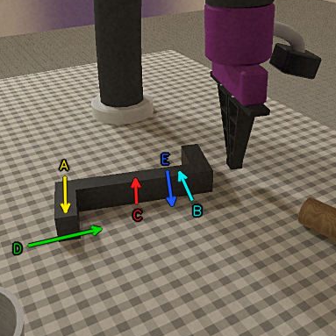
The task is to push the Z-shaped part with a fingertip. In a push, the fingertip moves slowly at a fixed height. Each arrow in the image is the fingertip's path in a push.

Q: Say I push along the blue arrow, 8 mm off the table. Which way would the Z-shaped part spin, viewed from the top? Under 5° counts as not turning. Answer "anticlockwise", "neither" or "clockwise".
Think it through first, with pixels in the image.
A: The push goes from (167, 171) to (172, 204).
In the image, it goes mostly down.
The center of mass is at (136, 187).
The push's line passes right of the center of mass.
Pushing down, right of the center of mass, turns it clockwise.
Answer: clockwise
